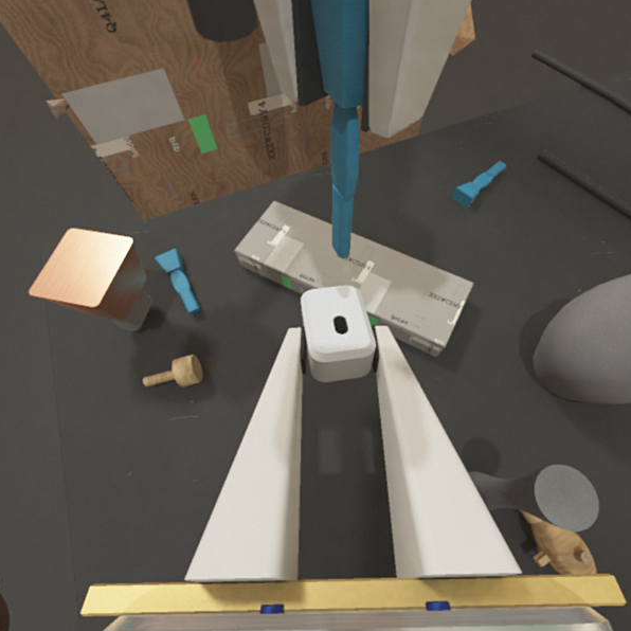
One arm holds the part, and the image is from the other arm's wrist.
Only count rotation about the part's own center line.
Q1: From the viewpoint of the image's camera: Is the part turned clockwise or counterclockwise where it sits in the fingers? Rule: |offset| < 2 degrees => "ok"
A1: clockwise

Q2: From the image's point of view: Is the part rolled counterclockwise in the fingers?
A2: no
